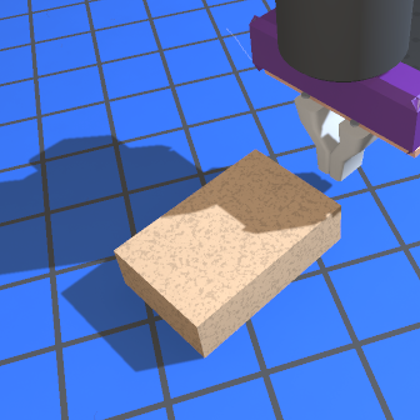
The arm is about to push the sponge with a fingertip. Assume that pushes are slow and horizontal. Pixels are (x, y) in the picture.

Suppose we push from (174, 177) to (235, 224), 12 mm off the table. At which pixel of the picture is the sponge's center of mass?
(232, 244)

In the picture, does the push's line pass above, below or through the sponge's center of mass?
Above it

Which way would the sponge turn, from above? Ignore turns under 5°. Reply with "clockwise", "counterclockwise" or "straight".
clockwise
